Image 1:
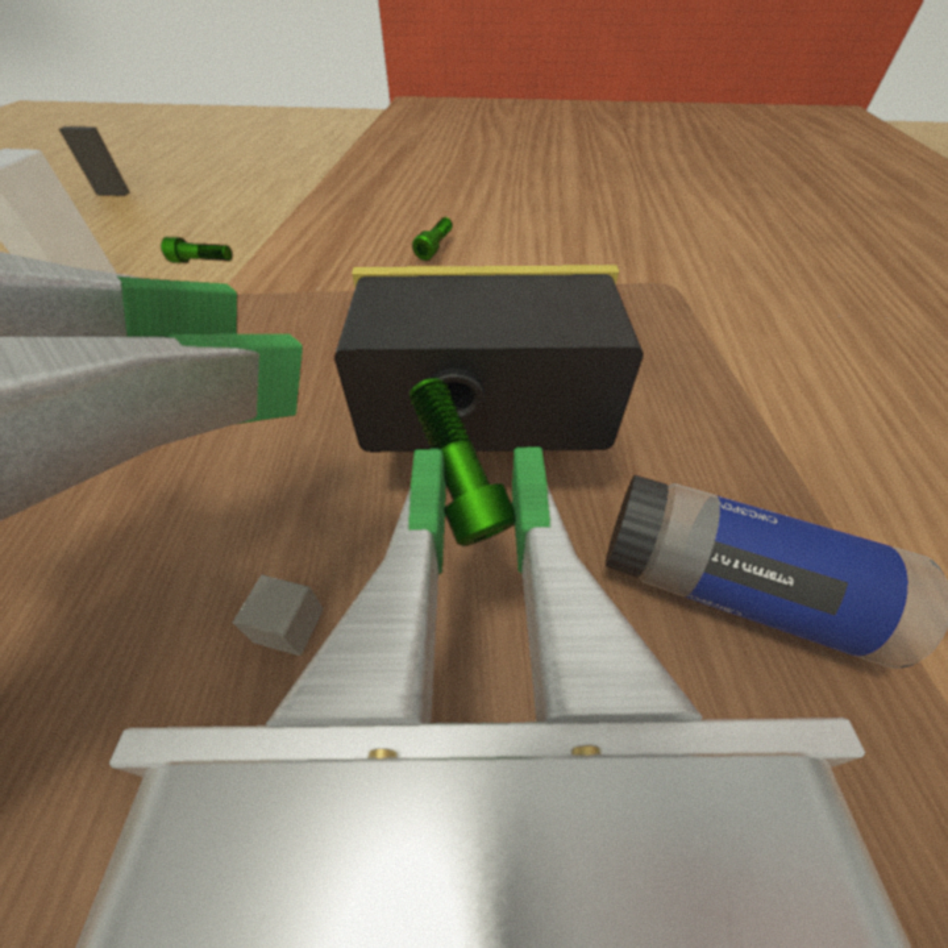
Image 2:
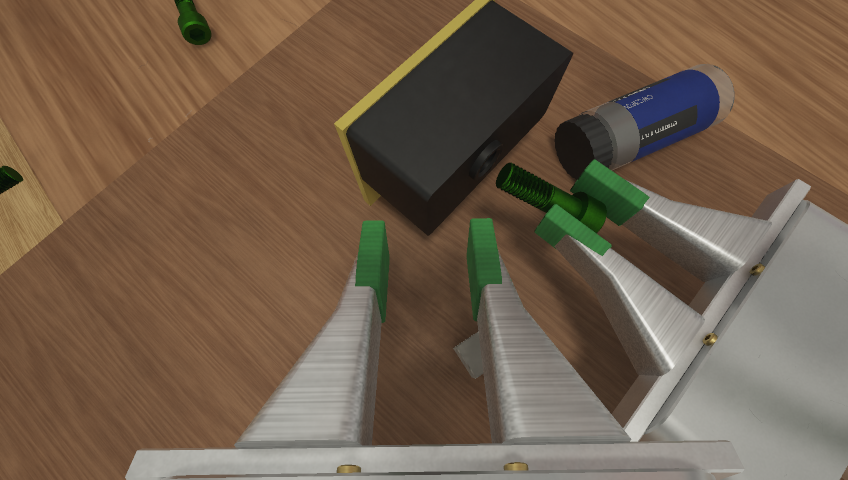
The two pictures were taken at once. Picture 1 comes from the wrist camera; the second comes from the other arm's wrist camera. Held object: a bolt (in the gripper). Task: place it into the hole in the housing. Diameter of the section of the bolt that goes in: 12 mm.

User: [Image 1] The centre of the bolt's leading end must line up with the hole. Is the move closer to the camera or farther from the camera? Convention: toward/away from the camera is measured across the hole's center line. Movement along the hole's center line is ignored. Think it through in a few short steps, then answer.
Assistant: Image 1: tip at [427, 388], hole at [454, 399]
Image 2: tip at [503, 174], hole at [489, 163]
Let g be the gap along the axis, d the offset away from image 1's camera, and s the offset to the right in image 1
s ≈ -9.0 mm
In image 1 it looks -2.9 mm out along the axis: 0.66 g + 0.75 d + 0.03 s = -2.9
In image 2 it looks 7.5 mm out along the axis: 0.98 g + 0.17 d + 0.12 s = 7.5
Solving: g = 11.1 mm, d = -13.2 mm
Answer: Farther
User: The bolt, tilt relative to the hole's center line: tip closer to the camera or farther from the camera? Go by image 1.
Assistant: Closer
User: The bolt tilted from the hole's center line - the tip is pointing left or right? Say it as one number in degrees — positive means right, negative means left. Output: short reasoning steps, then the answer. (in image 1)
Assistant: Tip at [427, 388]
30 mm back along its center line: [465, 477]
If it were straight, that would be at [420, 464]
The difference has a component of 45.8 px right
At about 3.69 px/mm, that's 45.8 / 3.69 = 12.4 mm
Its back end leans asin(12.4 / 30) = 24° that way, so its tip points left
Answer: -24
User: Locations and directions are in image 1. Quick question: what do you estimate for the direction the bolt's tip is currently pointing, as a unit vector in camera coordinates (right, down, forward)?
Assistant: [-0.39, -0.89, 0.25]
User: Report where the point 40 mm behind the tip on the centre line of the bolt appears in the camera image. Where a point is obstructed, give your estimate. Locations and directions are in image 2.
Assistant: [578, 214]
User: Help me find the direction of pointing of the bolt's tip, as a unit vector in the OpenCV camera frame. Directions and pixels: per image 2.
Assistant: [-0.88, -0.39, -0.27]
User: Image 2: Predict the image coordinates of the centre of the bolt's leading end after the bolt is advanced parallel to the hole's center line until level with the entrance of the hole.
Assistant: [482, 158]
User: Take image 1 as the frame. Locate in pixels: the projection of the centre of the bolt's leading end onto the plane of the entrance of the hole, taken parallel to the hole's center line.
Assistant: [428, 366]
